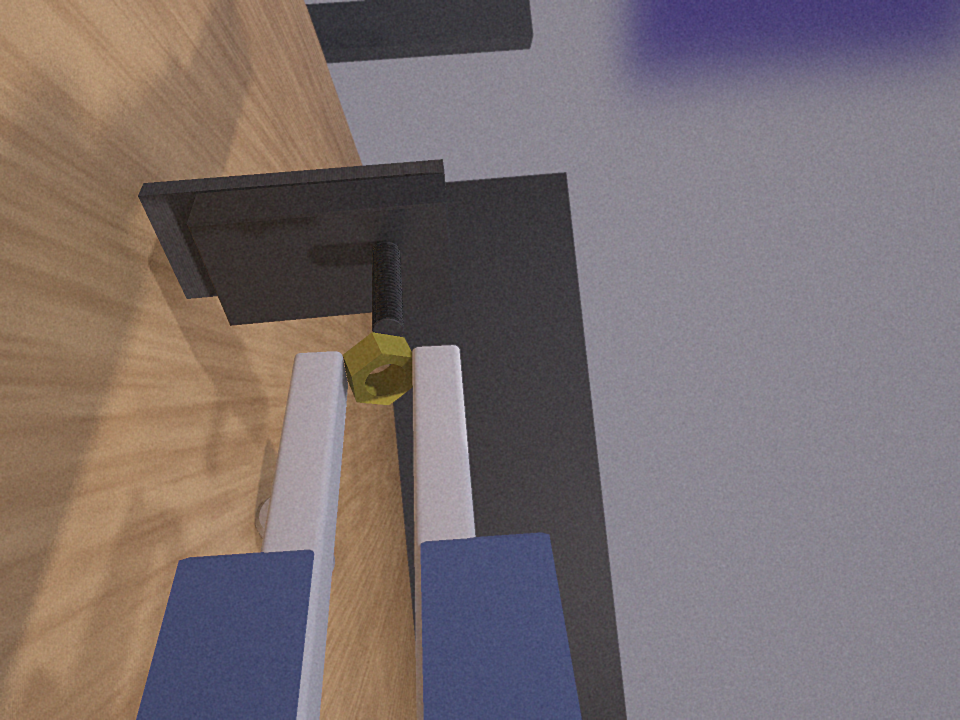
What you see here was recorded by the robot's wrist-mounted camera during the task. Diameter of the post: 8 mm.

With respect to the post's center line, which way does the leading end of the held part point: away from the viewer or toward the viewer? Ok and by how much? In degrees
4° away
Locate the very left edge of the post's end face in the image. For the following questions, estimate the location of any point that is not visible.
(372, 330)
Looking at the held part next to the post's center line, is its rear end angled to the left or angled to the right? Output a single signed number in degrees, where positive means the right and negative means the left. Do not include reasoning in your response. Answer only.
17
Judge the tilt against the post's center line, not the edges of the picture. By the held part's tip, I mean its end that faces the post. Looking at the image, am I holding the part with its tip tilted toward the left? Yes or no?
Yes
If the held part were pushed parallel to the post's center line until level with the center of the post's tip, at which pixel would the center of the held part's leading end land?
(375, 285)
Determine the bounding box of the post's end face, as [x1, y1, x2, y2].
[372, 319, 403, 341]
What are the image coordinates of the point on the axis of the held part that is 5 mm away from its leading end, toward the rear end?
(382, 374)
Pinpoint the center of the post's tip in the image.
(388, 330)
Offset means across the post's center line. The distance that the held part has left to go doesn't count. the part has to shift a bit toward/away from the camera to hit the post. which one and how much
away, 14.5 mm
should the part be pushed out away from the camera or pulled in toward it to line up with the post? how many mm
pushed out away from the camera, 14.5 mm
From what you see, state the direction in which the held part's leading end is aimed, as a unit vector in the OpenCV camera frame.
[-0.40, -0.64, 0.65]
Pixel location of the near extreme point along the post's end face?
(388, 319)
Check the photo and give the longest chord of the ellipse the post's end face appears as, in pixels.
32
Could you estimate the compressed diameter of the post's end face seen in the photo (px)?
22
